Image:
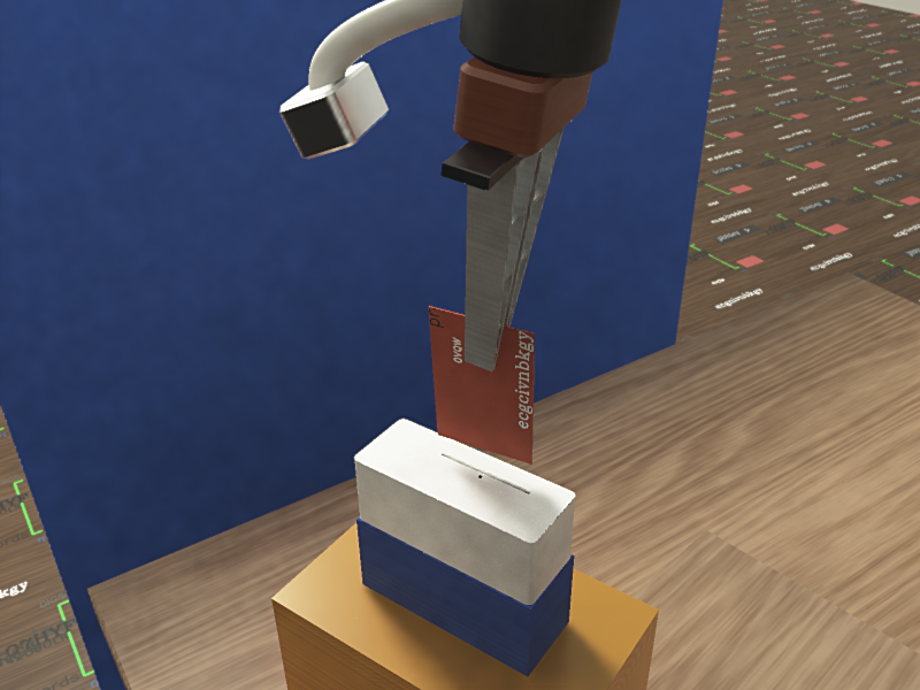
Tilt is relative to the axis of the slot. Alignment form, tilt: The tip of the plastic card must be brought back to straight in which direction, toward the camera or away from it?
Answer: The tip must be brought back 7° toward the camera.

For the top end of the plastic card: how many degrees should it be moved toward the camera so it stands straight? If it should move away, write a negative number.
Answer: -7°

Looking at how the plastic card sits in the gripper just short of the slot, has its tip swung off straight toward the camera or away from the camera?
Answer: Its tip has swung 7° away from the camera.

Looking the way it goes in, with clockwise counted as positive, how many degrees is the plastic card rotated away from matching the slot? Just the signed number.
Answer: -9

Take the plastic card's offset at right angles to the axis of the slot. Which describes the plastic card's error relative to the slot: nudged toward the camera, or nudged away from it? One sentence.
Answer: It's nudged away from the camera.

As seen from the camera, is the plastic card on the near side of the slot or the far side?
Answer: far
